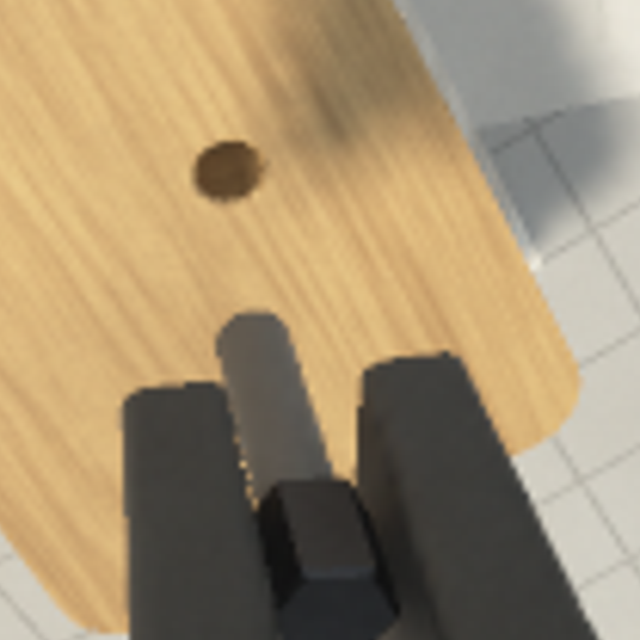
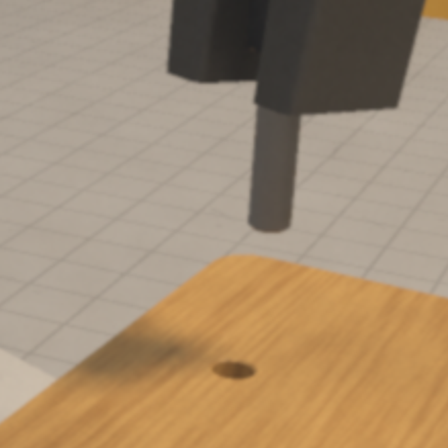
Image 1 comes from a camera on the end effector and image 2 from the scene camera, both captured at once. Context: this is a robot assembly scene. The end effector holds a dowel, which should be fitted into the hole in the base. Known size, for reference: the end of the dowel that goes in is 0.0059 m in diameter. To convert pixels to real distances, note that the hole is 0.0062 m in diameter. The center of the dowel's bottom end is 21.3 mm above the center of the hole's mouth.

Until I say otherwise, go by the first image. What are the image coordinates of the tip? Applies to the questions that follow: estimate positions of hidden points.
x=251, y=338

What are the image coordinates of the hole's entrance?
x=229, y=173

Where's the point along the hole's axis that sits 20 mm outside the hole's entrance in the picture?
x=267, y=301

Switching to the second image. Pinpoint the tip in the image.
x=269, y=226

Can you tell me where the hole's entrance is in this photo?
x=233, y=368

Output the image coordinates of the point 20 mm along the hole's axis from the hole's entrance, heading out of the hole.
x=247, y=235

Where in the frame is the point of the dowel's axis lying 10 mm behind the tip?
x=275, y=155

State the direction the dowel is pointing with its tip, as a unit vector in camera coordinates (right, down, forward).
[-0.02, 0.87, 0.50]

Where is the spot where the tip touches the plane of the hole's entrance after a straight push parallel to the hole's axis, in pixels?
x=253, y=368

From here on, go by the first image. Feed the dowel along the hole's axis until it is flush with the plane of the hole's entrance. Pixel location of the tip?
x=212, y=199

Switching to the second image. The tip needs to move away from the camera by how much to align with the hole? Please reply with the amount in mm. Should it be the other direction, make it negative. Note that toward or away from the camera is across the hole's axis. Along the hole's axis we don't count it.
-0.7

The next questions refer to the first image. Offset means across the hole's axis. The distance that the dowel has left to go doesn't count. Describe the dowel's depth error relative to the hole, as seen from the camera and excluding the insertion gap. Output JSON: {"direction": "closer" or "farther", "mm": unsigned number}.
{"direction": "farther", "mm": 2.1}

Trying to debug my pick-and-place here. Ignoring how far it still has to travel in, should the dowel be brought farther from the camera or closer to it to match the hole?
Closer
